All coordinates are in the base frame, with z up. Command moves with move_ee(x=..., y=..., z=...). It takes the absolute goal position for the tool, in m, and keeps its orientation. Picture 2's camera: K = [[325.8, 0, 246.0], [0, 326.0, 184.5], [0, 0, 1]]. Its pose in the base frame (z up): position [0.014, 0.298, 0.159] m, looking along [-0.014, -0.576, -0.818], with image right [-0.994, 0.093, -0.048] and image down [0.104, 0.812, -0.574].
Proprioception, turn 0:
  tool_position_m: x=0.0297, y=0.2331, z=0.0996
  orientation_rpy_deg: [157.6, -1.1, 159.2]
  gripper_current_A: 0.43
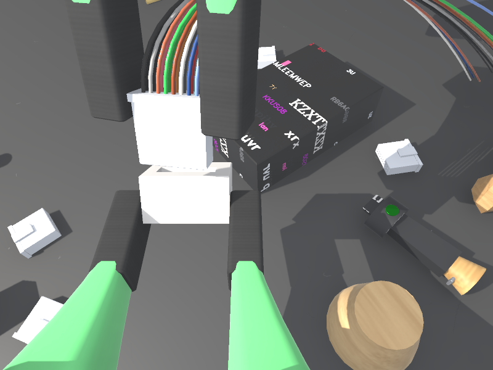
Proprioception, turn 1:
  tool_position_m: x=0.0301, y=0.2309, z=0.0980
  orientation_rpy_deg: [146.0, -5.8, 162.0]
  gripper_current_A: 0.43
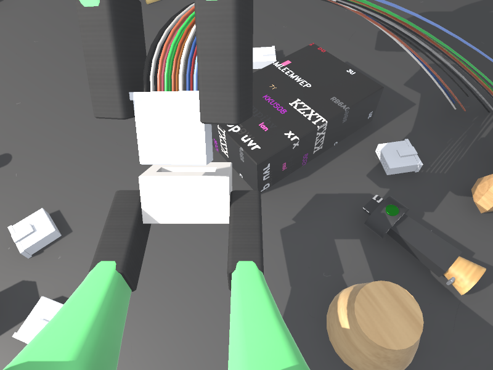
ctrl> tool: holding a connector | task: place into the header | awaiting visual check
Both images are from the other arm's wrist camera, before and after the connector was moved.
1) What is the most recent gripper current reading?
0.43 A
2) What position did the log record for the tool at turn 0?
x=0.0297, y=0.2331, z=0.0996
